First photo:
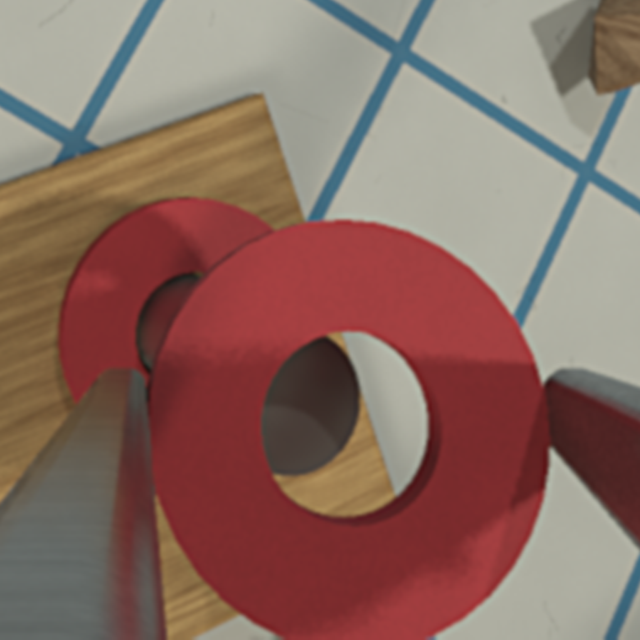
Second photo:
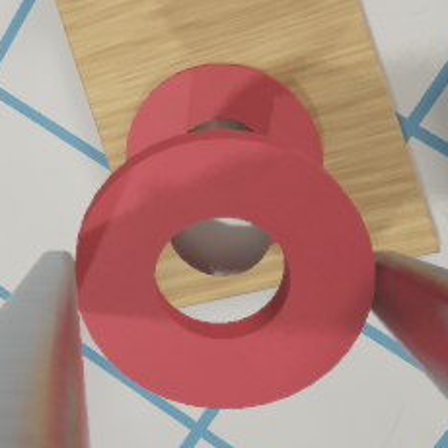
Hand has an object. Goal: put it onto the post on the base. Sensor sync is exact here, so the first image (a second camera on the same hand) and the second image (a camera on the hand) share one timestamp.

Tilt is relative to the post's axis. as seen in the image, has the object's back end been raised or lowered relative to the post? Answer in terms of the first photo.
it's been raised.
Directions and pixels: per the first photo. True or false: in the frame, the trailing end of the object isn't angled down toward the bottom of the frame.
True
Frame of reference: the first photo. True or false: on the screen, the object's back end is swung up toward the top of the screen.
True
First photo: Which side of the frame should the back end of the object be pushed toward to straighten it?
Right
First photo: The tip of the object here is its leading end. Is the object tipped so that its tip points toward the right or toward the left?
Its tip points toward the right.
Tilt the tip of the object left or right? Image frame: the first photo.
Left
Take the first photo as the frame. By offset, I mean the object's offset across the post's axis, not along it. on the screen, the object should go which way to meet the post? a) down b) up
a
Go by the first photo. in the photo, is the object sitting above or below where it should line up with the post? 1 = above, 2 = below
1
